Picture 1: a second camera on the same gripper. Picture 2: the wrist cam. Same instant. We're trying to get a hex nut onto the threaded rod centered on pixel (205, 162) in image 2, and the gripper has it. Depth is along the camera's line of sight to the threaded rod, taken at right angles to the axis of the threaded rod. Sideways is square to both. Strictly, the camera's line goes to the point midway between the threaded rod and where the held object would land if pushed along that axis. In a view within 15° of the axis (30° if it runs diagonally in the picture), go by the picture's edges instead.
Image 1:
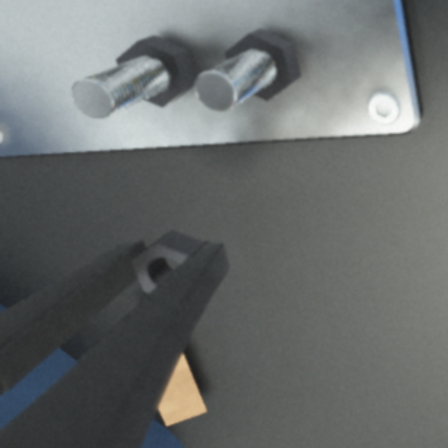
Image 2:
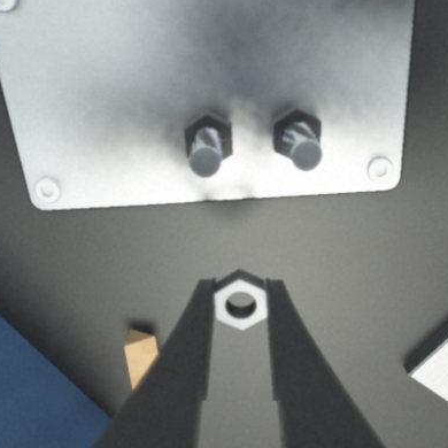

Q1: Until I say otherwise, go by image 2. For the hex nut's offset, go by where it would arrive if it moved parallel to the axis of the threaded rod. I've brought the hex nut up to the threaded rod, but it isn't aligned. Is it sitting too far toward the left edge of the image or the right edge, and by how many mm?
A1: The right edge, 7.5 mm

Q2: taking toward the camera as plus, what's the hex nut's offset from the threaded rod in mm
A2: -25.8 mm

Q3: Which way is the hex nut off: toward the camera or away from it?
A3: Away from the camera, 25.8 mm.

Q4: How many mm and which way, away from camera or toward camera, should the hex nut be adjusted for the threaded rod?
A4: 25.8 mm toward the camera.
